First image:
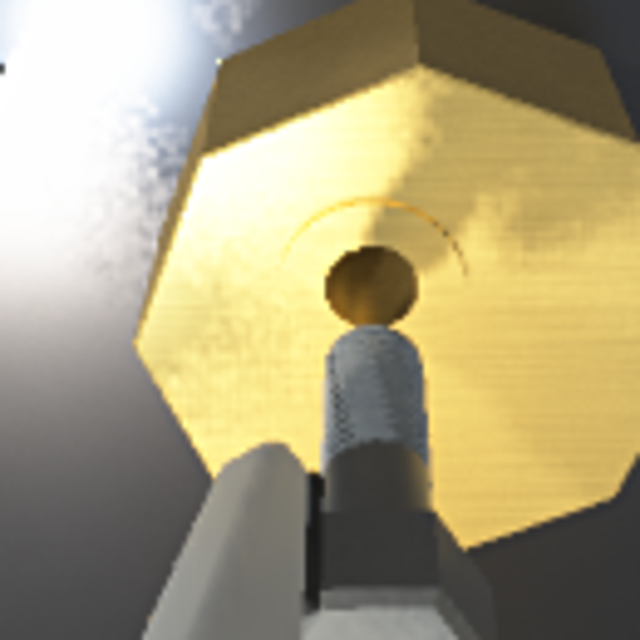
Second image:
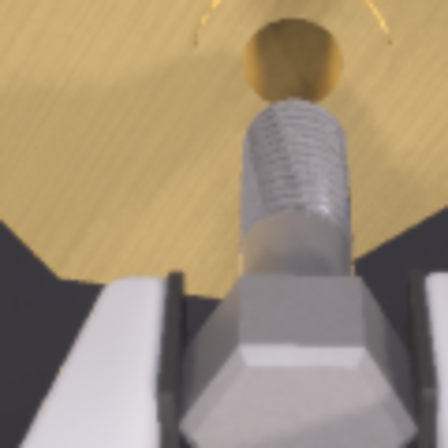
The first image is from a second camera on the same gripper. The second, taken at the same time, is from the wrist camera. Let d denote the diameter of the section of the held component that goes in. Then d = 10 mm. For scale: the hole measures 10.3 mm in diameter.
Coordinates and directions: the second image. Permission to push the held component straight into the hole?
Yes. It's lined up and straight, so push it straight in.

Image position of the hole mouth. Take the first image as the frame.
[371, 287]

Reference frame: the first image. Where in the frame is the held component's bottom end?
[373, 365]

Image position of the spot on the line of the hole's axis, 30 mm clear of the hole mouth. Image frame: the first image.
[376, 451]

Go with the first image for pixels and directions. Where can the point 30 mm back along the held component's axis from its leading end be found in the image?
[377, 565]

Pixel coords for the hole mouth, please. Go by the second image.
[292, 63]

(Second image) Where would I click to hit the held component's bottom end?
[294, 142]

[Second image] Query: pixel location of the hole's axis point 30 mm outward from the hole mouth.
[295, 227]

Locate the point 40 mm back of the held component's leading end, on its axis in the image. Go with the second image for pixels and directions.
[298, 415]

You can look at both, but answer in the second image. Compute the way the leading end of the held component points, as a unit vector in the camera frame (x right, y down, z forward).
[-0.05, -0.60, 0.80]

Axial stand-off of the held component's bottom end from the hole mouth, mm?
16 mm

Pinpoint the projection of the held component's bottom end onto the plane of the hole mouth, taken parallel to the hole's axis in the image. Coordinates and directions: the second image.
[293, 64]

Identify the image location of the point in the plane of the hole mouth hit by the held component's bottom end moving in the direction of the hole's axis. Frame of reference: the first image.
[371, 287]
